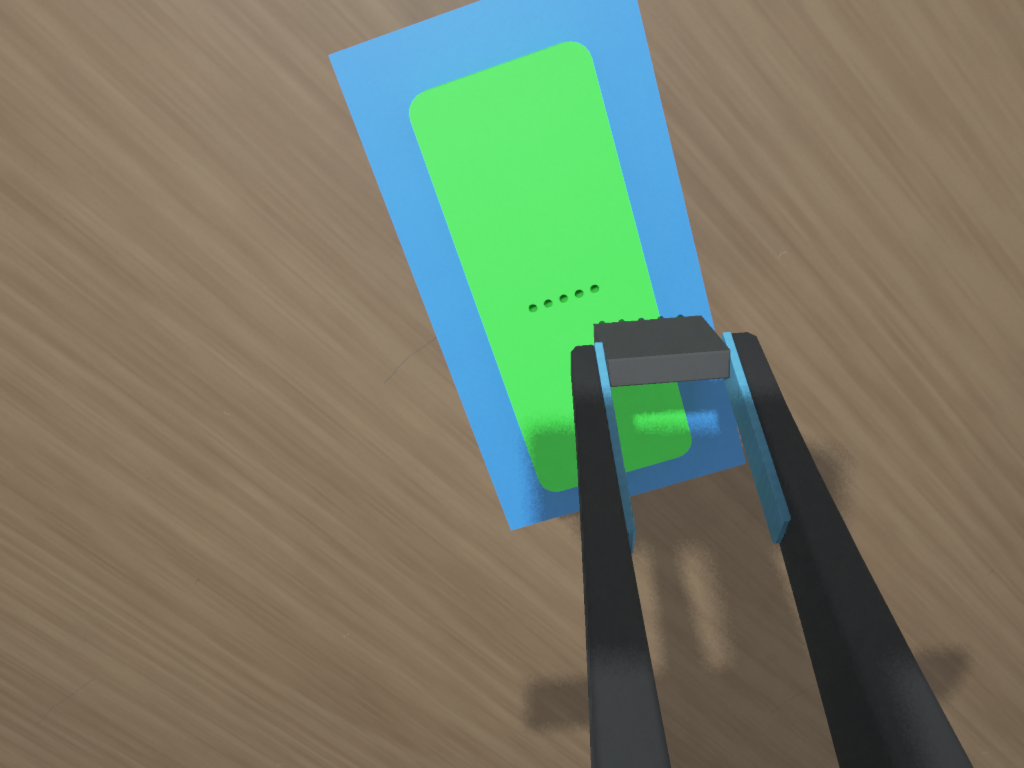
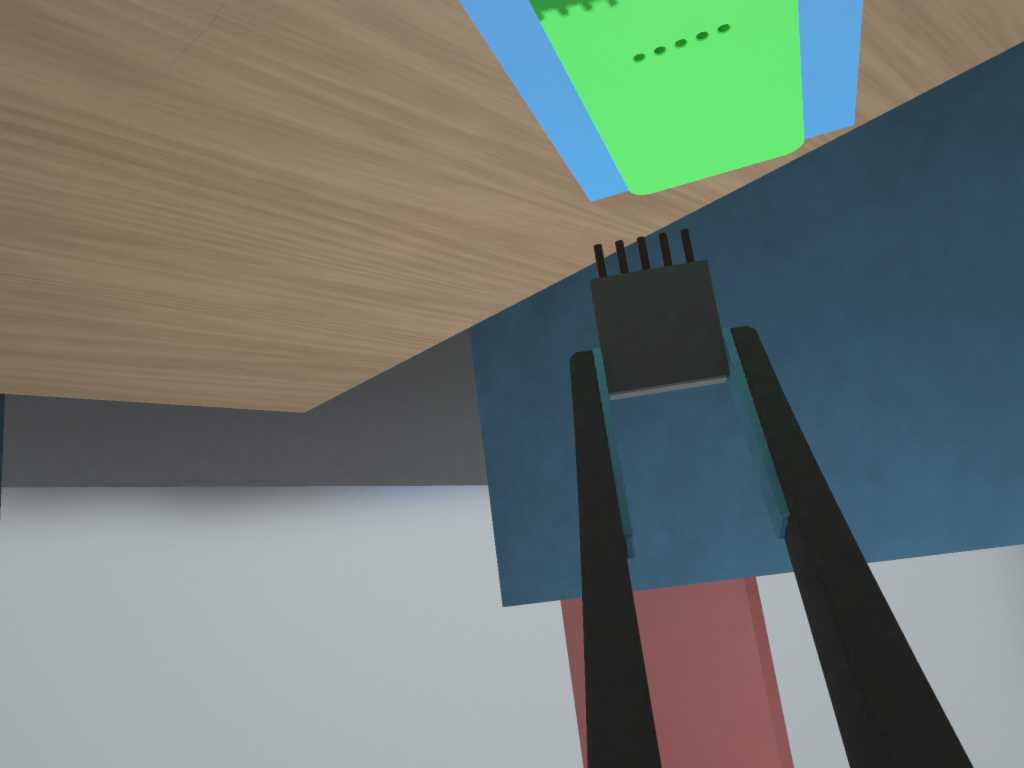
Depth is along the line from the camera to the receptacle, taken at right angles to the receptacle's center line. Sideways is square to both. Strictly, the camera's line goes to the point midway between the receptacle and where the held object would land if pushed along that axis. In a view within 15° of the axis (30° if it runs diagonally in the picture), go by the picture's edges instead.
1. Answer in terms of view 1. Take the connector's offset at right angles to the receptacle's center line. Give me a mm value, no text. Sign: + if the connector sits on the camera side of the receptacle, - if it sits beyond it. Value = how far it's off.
0.6
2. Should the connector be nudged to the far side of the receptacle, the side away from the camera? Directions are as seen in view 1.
Yes
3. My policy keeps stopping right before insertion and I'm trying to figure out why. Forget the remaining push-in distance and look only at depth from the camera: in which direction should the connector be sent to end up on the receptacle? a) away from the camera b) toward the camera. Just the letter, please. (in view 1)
a
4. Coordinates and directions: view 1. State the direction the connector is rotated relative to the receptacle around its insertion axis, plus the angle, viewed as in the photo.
clockwise, 14°
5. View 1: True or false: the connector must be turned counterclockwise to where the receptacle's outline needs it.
True
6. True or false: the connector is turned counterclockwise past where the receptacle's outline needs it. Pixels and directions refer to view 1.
False
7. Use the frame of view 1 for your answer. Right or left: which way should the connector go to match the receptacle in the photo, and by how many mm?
Left, 12.5 mm
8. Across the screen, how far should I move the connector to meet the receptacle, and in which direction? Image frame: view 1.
12.5 mm to the left
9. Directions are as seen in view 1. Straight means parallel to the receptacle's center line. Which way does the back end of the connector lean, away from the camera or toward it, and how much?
Toward the camera, 2 degrees.
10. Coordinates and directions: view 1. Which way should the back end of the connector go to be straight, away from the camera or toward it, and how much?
Away from the camera, 2 degrees.
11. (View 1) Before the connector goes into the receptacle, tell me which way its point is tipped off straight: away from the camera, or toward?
Away
